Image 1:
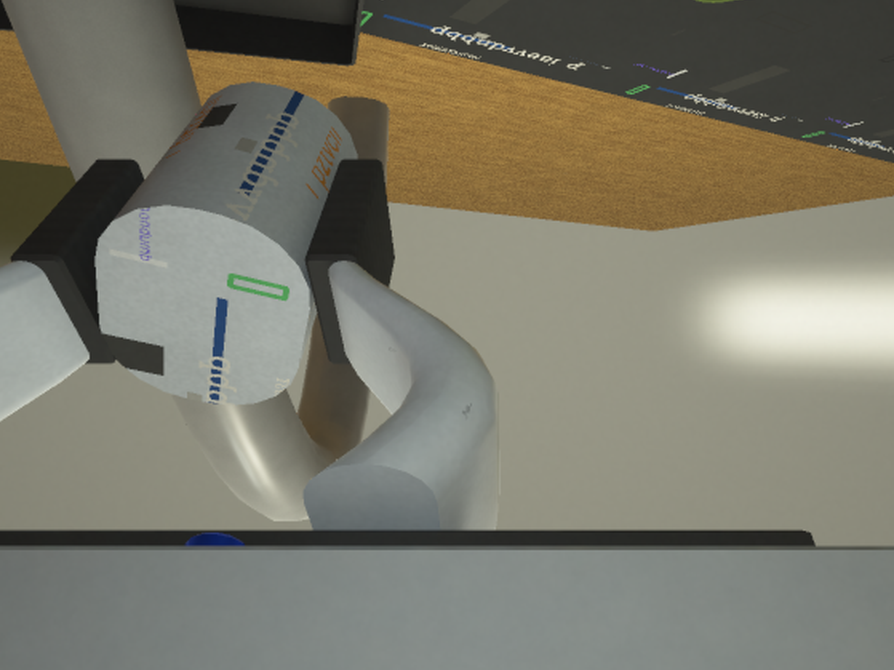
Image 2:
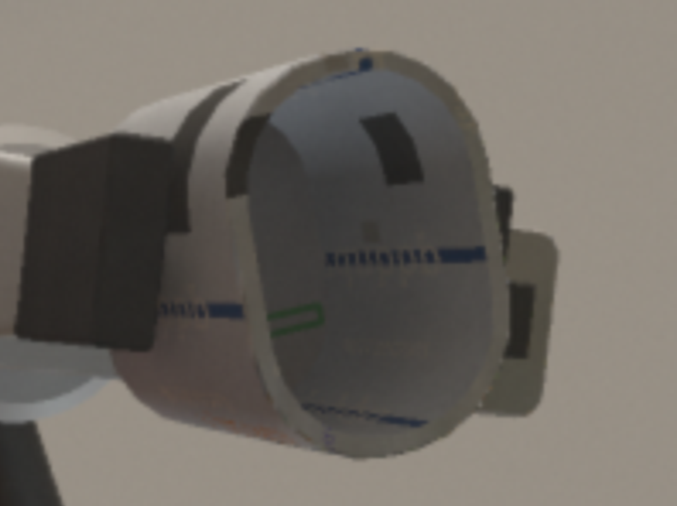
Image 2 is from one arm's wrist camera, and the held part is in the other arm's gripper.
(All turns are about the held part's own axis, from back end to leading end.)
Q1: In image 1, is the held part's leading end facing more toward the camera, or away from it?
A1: away

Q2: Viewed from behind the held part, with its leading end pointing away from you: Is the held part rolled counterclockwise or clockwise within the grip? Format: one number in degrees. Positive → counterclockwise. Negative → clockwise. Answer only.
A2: -18
